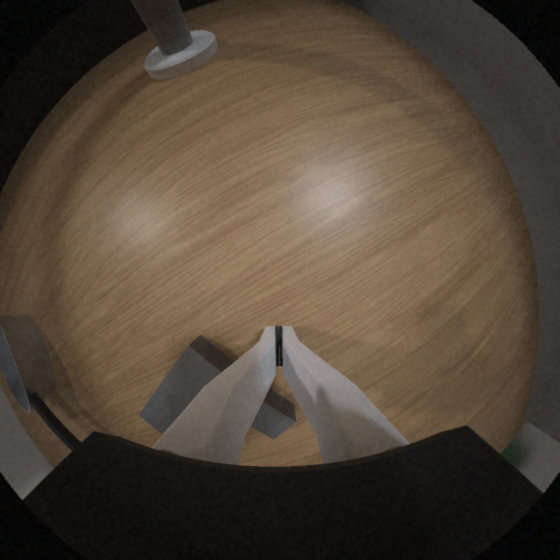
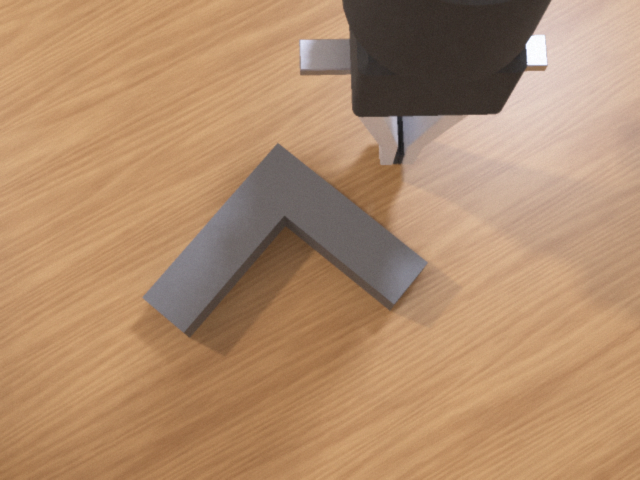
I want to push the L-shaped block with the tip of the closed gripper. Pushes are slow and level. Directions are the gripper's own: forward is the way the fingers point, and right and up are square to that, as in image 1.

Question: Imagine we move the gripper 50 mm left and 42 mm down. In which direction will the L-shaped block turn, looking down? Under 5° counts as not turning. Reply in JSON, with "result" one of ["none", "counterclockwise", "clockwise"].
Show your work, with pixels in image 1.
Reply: The push goes from (279, 341) to (213, 390).
In image 1, it goes mostly left.
The center of mass is at (205, 395).
The push's line passes through the center of mass.
Pushing left, through the center of mass, slides it with almost no turn.
Answer: {"result": "none"}

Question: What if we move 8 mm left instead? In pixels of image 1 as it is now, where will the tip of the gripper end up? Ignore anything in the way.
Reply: (267, 342)

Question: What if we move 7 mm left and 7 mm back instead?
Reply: (268, 345)
